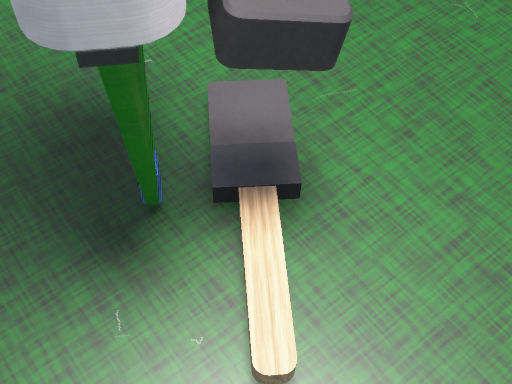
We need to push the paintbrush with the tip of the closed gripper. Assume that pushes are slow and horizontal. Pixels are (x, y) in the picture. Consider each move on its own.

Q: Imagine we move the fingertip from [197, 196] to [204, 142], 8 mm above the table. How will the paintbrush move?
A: It slides along with almost no turn.

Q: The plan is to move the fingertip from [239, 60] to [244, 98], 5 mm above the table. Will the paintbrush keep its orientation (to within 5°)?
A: Yes.

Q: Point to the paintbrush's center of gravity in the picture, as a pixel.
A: [256, 187]

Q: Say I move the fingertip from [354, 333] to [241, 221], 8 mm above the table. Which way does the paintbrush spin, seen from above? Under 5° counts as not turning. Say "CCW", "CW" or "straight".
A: CW
